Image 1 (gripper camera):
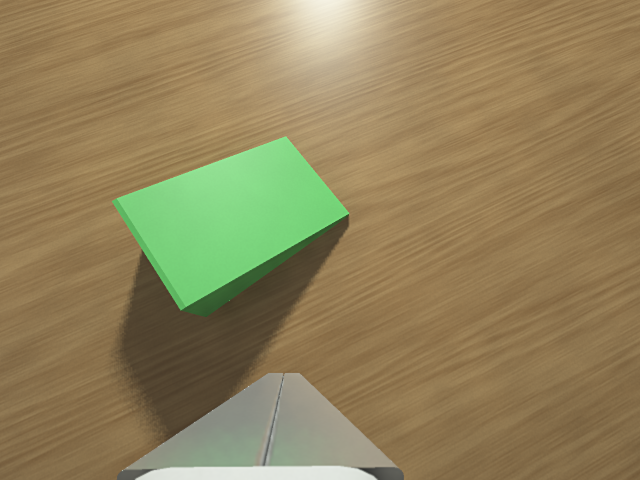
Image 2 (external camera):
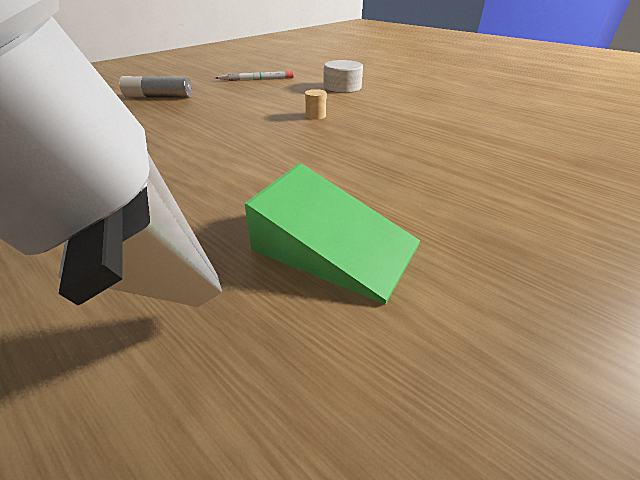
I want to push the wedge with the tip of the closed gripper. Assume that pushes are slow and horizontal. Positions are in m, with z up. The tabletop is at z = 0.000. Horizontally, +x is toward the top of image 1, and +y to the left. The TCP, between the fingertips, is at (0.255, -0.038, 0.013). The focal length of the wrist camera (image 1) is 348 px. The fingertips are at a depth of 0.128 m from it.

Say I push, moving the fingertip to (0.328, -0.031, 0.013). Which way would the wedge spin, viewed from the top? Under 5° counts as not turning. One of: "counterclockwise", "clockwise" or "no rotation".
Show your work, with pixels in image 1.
The push goes from (284, 387) to (272, 203).
In image 1, it goes mostly up.
The center of mass is at (224, 227).
The push's line passes right of the center of mass.
Pushing up, right of the center of mass, turns it counterclockwise.
Answer: counterclockwise
